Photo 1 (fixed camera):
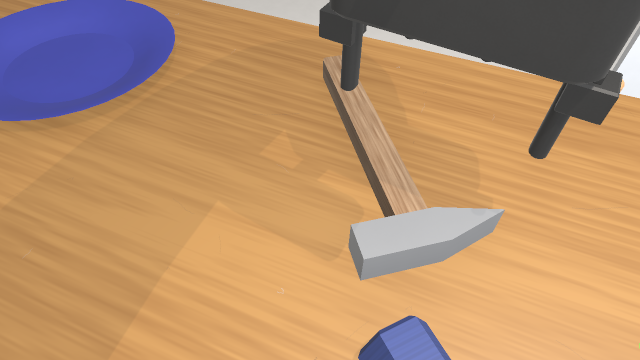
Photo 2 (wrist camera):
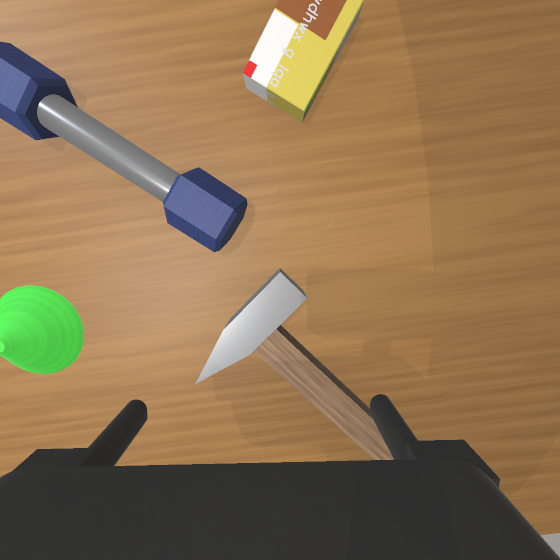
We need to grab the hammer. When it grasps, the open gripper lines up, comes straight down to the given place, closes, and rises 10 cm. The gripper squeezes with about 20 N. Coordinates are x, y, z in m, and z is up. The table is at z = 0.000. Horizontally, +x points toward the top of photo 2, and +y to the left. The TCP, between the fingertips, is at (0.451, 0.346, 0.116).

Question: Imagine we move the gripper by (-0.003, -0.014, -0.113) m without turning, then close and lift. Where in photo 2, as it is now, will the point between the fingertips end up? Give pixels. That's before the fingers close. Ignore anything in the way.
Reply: (284, 329)

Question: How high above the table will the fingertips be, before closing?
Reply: 0.004 m

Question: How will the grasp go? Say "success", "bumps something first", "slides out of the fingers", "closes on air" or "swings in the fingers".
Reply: bumps something first

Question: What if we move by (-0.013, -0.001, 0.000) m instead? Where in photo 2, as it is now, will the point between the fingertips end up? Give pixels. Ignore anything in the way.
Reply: (260, 435)

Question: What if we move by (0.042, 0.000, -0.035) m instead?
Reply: (262, 298)

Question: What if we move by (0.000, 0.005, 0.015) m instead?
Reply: (243, 432)

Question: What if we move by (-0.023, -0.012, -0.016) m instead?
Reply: (285, 429)

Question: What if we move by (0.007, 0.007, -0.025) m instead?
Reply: (249, 366)

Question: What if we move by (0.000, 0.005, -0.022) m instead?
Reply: (252, 382)

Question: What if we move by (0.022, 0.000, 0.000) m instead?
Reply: (258, 361)

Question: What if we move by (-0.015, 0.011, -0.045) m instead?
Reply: (246, 385)
